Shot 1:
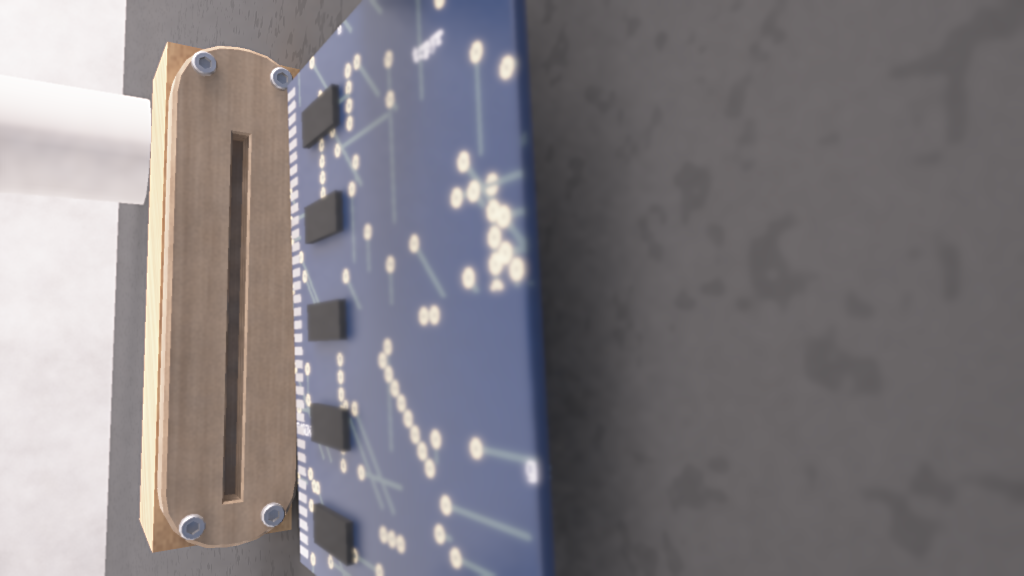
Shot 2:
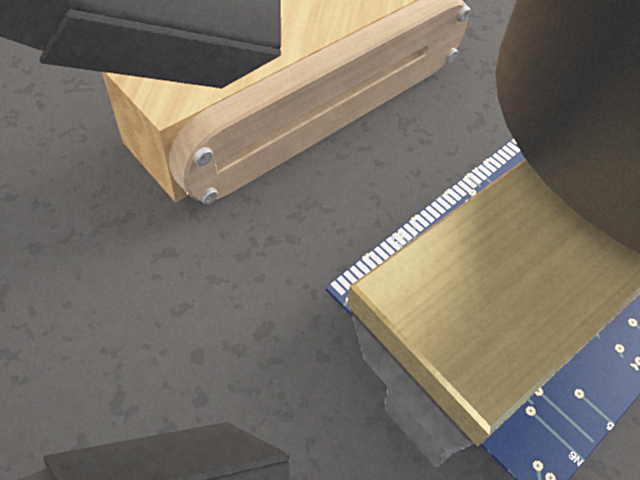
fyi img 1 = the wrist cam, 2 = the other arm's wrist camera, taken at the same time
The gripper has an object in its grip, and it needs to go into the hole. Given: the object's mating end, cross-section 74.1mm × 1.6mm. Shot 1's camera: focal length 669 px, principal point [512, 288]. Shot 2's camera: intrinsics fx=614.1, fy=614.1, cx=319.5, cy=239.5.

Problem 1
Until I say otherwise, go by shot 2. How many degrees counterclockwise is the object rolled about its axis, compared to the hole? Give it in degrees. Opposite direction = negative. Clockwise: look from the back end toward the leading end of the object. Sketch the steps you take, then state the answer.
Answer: Across its leading end, its midline runs from [329, 284] to [521, 132]
Matched to the hole, that would run from [330, 281] to [519, 135]
So it's rolled about 2° counterclockwise
Answer: 2
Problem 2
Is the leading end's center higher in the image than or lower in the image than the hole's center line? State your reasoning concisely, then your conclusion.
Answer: Leading end at [434, 201], hole at [331, 104]
Gap along the axis ≈ 40.8 mm
Pushed straight in, it lands at [327, 108]
Its miss has a component of 5.0 px down in the image
Scale that way ≈ 3.68 px/mm
Offset = 5.0 / 3.68 = 1.4 mm
Answer: lower
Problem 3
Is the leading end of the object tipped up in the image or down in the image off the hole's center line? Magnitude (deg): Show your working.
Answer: Leading end at [434, 201]
50 mm back along its center line: [601, 342]
If it were straight, that would be at [598, 346]
The difference has a component of 4.8 px up in the image
At about 4.63 px/mm, that's 4.8 / 4.63 = 1.0 mm
Its back end leans asin(1.0 / 50) = 1° that way, so its leading end points down in the image
Answer: 1° down
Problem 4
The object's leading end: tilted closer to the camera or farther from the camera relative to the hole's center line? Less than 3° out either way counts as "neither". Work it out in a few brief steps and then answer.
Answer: If it were straight, the object would be seen about 72° from end-on
It's seen about 74° from end-on
Its back end leans 74 - 72 = 2° farther from the camera, so its leading end points closer to the camera
Answer: neither
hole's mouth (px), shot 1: [237, 314]
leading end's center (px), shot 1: [298, 318]
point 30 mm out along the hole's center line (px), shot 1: [275, 312]
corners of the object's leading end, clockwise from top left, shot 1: [287, 95], [297, 97], [310, 549], [300, 551]
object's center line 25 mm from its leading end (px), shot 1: [359, 310]
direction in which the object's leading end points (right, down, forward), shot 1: [-0.56, 0.08, 0.82]
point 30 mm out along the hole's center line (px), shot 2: [407, 171]
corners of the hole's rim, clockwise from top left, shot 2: [217, 164], [427, 46], [424, 55], [218, 172]
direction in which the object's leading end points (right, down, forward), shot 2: [-0.67, -0.65, 0.37]
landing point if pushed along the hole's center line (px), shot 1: [241, 319]
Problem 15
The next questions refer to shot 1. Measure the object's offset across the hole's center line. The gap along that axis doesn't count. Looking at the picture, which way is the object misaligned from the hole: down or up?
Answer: Down
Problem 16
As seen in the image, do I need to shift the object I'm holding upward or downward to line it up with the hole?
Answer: upward
